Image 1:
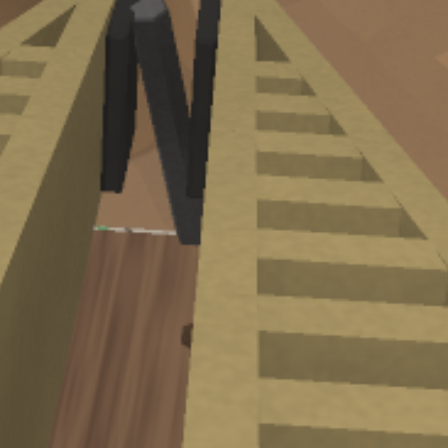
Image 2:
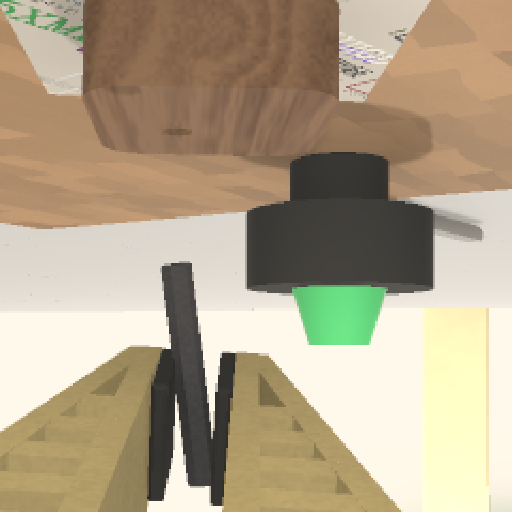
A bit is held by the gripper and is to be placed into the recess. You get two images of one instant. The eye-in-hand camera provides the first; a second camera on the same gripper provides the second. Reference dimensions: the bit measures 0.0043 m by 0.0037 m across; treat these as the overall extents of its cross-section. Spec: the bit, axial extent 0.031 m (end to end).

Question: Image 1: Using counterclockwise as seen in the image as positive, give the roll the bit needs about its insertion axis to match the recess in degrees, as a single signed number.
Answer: -23
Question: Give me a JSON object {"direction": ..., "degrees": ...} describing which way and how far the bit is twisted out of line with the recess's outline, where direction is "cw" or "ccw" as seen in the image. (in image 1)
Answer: {"direction": "ccw", "degrees": 23}
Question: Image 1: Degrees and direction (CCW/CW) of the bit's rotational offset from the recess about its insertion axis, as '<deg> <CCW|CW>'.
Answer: 23 CCW
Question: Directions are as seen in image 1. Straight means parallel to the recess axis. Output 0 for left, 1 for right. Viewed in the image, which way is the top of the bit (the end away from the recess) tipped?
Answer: 0
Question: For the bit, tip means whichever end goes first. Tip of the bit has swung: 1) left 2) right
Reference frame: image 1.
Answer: 2
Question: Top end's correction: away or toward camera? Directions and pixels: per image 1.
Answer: toward
